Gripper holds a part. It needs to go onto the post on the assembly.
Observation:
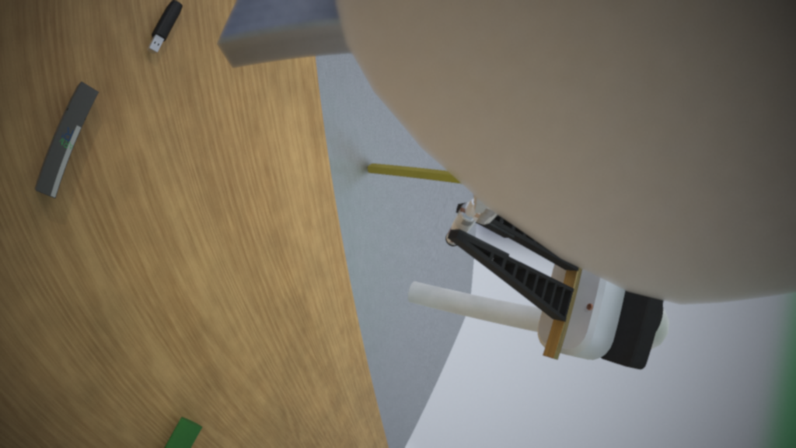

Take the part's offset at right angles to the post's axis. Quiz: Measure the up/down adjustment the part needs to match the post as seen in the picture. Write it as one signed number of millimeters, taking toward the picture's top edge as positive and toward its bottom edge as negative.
+5 mm
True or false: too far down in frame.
True
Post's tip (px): (476, 202)
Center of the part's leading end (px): (482, 212)
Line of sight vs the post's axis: 22°
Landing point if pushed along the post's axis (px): (482, 213)
